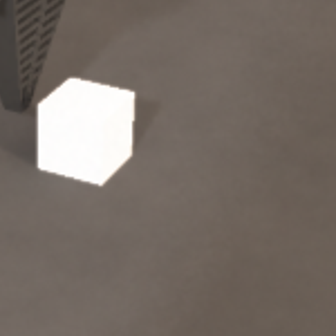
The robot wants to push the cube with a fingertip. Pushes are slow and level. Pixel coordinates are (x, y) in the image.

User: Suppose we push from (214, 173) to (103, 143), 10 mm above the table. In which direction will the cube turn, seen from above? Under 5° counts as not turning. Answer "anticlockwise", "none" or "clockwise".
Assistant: none
